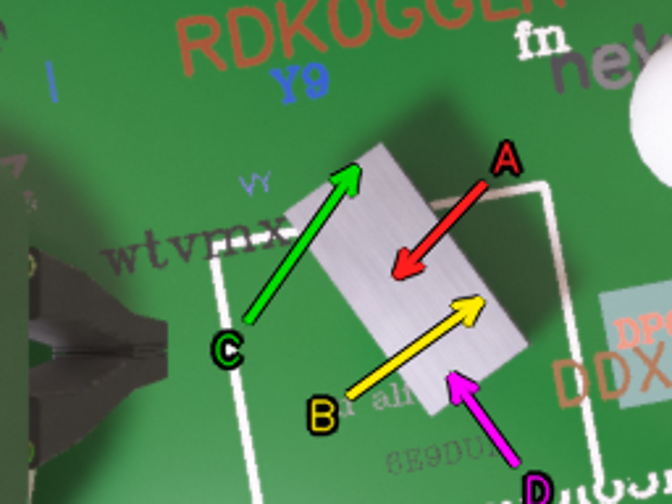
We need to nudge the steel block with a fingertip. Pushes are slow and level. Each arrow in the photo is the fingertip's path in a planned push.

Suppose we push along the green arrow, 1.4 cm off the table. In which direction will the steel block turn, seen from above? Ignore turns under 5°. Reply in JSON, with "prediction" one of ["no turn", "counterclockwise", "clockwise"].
{"prediction": "clockwise"}

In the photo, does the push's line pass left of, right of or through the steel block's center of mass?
Left of it

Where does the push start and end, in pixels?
From (248, 320) to (355, 169)
